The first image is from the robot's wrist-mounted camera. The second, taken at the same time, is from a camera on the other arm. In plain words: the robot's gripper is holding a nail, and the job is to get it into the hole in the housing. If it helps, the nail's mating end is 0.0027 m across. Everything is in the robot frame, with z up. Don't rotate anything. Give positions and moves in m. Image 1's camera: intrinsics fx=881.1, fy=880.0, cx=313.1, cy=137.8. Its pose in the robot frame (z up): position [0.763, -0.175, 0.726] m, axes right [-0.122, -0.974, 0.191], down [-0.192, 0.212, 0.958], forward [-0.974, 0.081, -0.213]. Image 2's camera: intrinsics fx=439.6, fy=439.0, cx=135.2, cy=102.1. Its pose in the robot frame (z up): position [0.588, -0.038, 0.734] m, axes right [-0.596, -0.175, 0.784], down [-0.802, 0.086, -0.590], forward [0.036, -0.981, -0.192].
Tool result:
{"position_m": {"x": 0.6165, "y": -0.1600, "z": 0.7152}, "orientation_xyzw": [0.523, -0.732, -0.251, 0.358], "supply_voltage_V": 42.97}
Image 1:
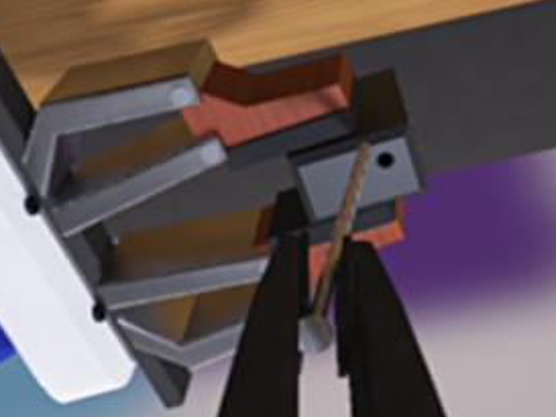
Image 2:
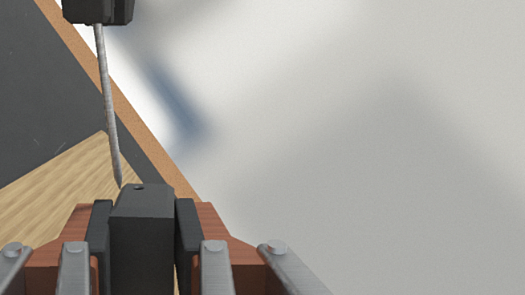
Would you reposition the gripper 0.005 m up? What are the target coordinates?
{"x": 0.6165, "y": -0.1600, "z": 0.7202}
